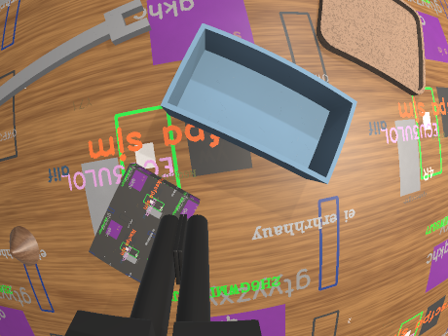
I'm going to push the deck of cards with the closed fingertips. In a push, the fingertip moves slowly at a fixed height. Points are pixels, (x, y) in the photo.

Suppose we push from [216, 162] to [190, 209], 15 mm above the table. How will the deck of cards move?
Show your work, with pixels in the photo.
In the photo, it goes mostly down.
The center of mass is at [141, 227].
The push's line passes right of the center of mass.
Pushing down, right of the center of mass, turns it clockwise.
Answer: It slides, and turns clockwise by about 10° (seen from above).
